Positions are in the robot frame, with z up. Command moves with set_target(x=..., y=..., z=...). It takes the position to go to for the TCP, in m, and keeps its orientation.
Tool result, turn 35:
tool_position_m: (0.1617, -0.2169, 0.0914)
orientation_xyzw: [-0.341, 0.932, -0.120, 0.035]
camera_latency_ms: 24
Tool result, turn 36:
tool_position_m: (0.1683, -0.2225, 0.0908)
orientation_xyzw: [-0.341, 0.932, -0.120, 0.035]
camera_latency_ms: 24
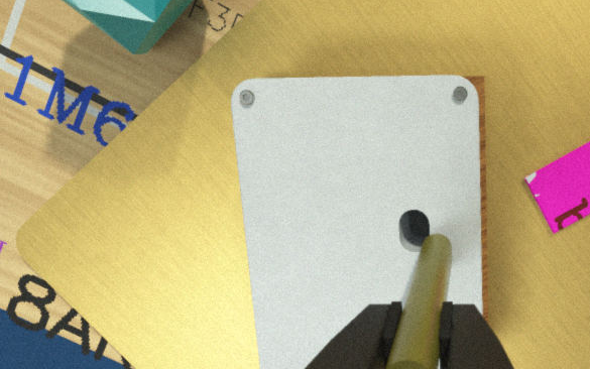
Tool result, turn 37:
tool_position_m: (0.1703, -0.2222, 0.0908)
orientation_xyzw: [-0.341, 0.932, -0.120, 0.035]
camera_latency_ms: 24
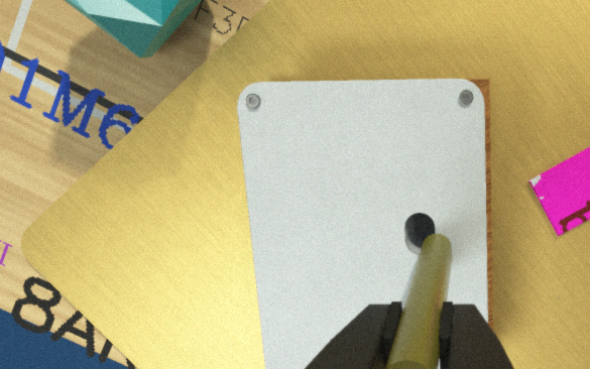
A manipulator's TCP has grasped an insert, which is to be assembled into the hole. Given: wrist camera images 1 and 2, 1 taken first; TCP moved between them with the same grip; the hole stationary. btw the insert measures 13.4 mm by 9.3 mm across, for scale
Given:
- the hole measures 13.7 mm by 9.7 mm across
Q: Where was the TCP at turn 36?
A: (0.1683, -0.2225, 0.0908)
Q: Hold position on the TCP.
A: set_target(x=0.1703, y=-0.2222, z=0.0908)
